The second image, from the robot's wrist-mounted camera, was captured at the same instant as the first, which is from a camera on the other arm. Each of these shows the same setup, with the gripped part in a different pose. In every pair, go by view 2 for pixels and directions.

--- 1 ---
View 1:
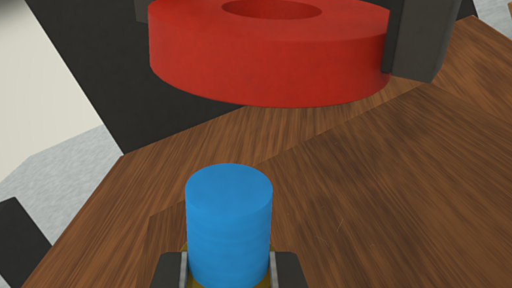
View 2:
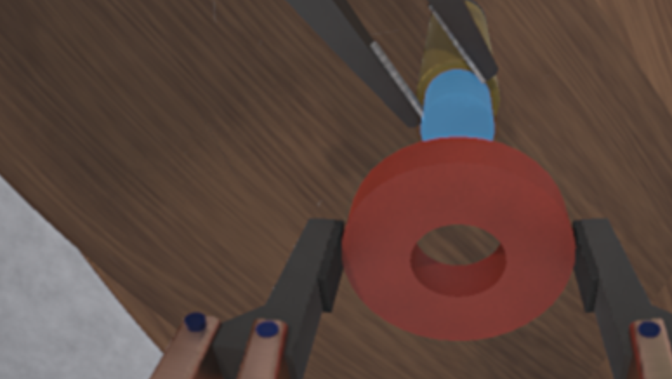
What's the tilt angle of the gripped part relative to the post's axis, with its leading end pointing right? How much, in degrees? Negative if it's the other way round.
0.1
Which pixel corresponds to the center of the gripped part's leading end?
(458, 231)
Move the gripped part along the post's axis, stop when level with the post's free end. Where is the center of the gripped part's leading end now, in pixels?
(458, 180)

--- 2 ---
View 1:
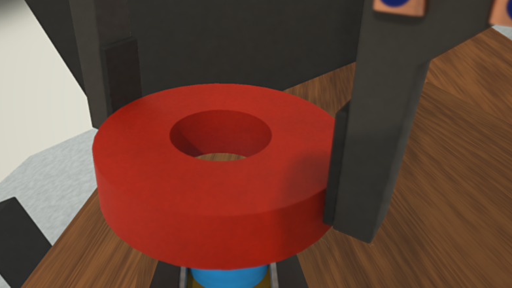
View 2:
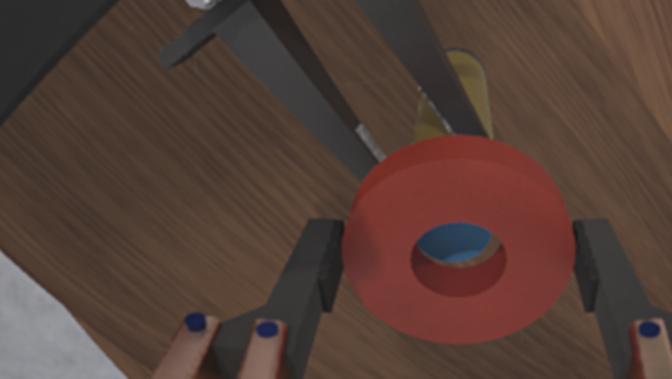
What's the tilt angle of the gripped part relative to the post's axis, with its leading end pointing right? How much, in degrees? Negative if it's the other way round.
0.0
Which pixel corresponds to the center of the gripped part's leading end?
(458, 232)
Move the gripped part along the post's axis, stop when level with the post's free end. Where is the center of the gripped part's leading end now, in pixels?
(458, 227)

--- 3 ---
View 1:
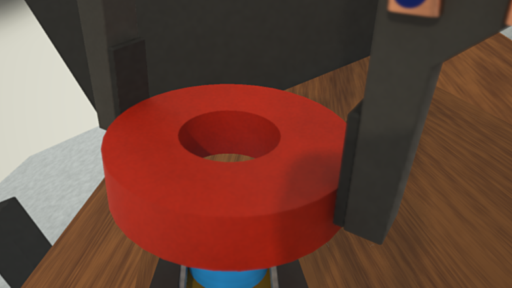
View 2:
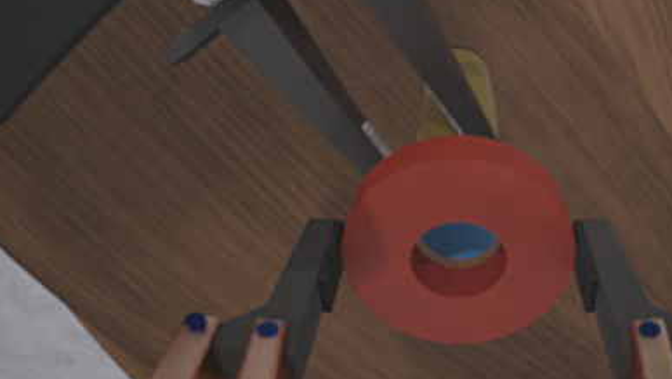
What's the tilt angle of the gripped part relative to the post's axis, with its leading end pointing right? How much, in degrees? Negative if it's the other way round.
0.0
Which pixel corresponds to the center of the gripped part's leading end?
(458, 232)
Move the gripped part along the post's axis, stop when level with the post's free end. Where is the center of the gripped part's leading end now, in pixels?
(458, 227)

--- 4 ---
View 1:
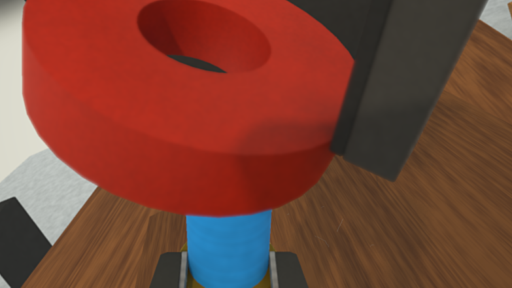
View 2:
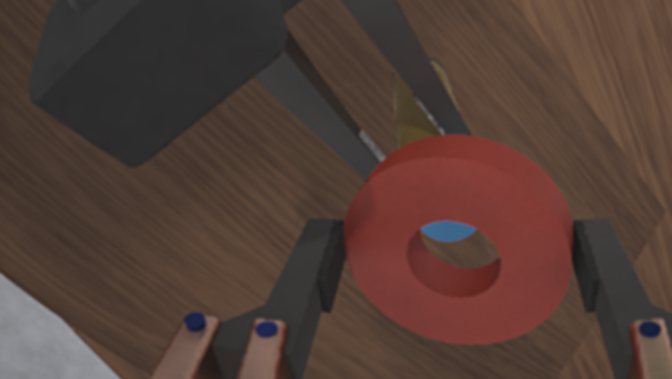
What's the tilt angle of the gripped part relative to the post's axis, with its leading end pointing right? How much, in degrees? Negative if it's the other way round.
19.0
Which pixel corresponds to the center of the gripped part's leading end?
(463, 232)
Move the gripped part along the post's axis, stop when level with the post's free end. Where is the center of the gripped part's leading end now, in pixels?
(448, 175)

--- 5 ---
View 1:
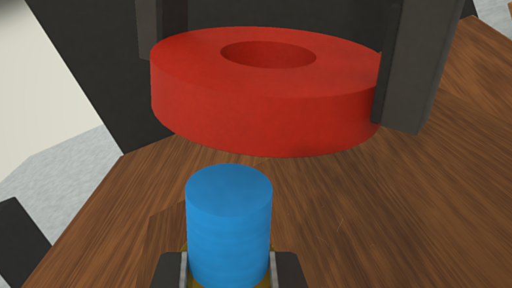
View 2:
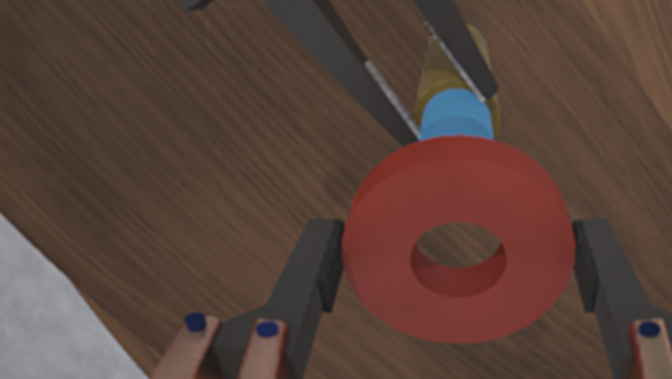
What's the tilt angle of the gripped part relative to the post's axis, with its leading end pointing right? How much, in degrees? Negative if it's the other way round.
-0.1
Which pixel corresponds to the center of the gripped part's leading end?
(458, 232)
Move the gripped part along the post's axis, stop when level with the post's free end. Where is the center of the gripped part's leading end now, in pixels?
(458, 203)

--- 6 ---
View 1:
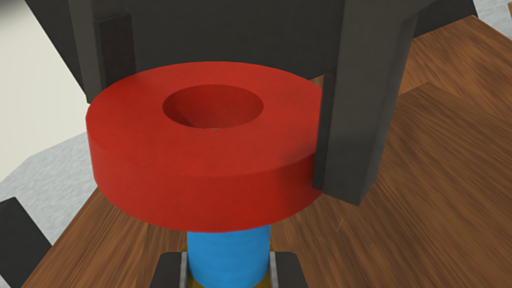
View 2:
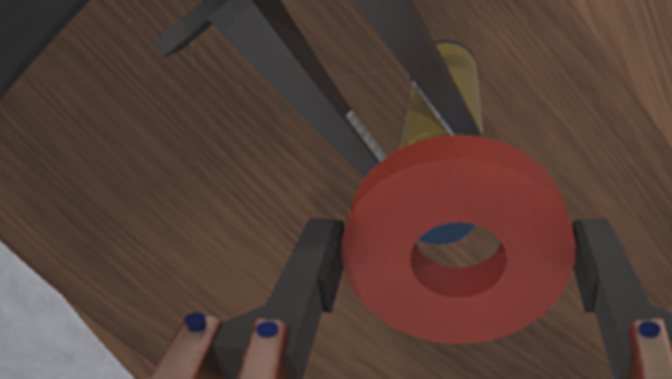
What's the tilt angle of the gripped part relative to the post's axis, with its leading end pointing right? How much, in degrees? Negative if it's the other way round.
0.0
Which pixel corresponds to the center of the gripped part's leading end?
(458, 232)
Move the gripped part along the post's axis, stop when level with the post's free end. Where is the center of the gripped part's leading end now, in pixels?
(458, 216)
